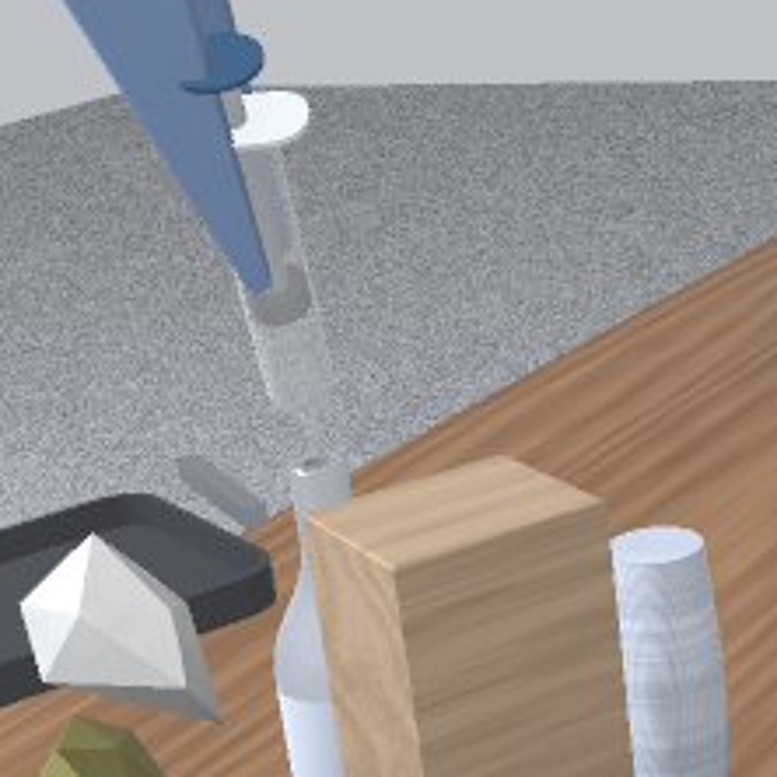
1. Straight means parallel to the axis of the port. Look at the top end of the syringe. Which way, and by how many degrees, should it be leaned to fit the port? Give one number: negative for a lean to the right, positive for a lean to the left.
-4°

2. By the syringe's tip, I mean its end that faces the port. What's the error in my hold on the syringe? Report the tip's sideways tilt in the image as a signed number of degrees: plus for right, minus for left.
4°

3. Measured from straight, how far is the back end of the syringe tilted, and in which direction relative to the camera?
26°, toward the camera

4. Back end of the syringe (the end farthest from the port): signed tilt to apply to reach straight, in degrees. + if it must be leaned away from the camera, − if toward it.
26°
